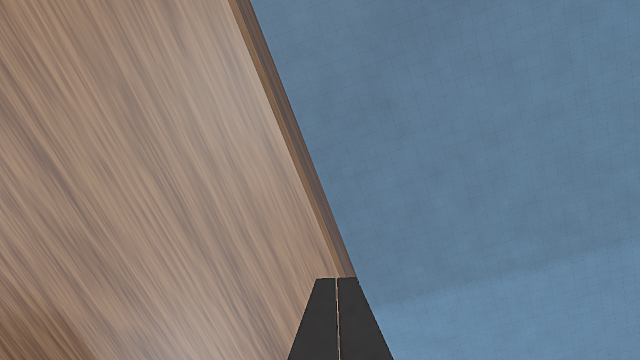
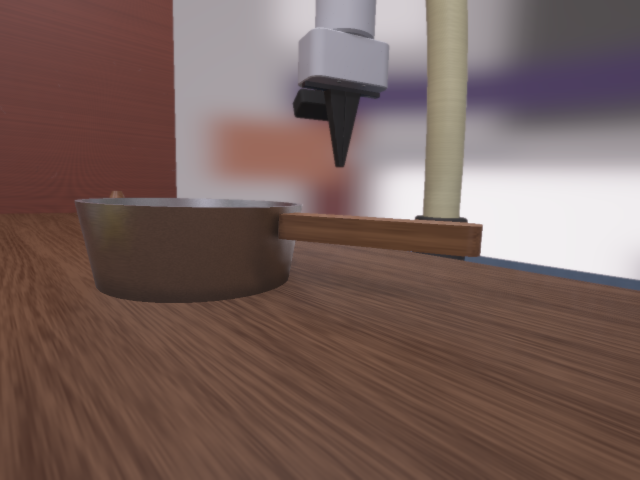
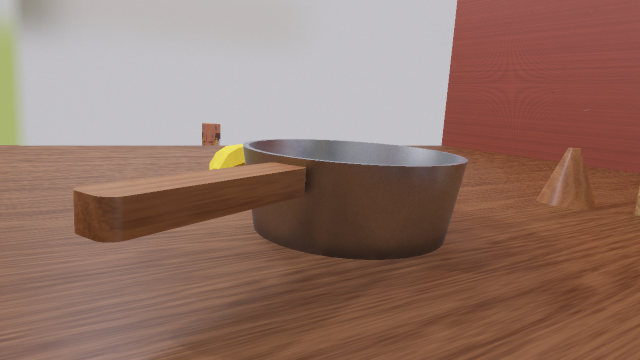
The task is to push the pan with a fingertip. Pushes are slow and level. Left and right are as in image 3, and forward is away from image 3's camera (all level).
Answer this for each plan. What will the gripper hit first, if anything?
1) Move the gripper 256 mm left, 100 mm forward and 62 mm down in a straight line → The pan
